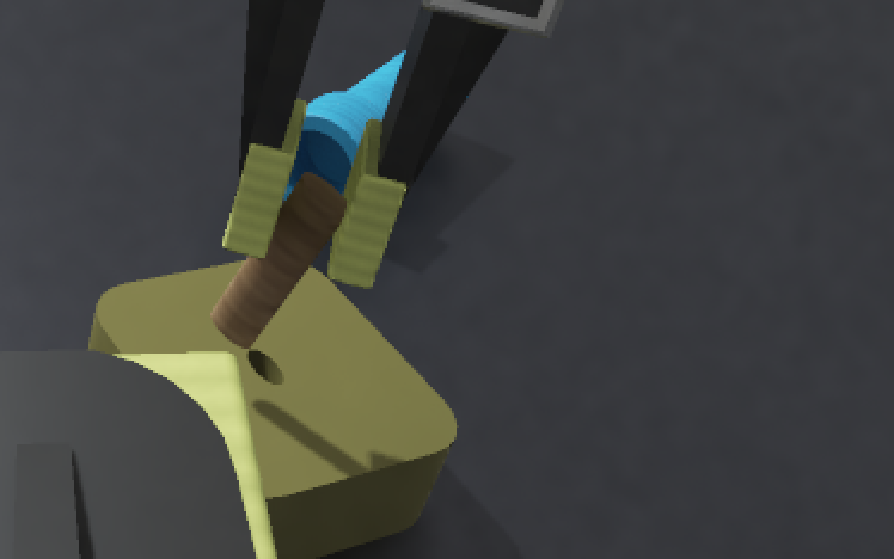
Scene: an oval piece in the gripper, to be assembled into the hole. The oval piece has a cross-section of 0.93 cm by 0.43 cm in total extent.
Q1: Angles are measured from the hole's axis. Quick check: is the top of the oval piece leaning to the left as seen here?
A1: No.
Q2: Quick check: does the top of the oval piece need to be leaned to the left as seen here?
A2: Yes.
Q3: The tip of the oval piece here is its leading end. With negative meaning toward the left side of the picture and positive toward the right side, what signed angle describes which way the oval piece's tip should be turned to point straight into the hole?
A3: +12°
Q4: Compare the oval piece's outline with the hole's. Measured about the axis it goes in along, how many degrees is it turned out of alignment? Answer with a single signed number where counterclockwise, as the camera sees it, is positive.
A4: +23 degrees
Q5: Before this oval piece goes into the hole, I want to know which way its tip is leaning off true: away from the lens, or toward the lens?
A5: Away from the lens
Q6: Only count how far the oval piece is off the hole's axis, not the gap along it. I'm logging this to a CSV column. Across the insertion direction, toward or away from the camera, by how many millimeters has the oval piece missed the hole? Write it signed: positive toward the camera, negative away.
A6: 7.4
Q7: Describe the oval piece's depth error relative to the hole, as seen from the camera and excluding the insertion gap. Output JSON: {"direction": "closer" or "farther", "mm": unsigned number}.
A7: {"direction": "closer", "mm": 7.4}
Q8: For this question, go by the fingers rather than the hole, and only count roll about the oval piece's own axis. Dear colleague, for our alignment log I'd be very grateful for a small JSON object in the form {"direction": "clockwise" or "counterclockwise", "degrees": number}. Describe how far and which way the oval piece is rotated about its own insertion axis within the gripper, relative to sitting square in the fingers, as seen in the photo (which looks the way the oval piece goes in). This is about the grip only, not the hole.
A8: {"direction": "clockwise", "degrees": 27}
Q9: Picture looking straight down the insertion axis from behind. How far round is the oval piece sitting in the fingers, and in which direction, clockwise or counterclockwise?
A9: 27° clockwise
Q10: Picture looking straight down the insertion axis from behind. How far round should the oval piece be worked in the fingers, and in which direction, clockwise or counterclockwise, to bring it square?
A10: 27° counterclockwise
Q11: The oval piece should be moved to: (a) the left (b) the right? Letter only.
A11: b
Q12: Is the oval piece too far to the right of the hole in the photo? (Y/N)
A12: N
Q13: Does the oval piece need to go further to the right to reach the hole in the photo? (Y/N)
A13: Y
